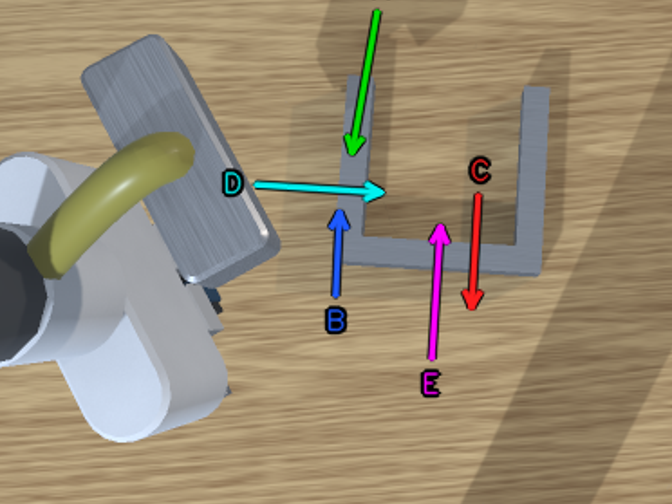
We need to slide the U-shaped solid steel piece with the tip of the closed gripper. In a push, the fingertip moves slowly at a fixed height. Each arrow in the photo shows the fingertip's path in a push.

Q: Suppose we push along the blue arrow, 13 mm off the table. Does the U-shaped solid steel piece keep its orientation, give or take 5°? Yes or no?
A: No
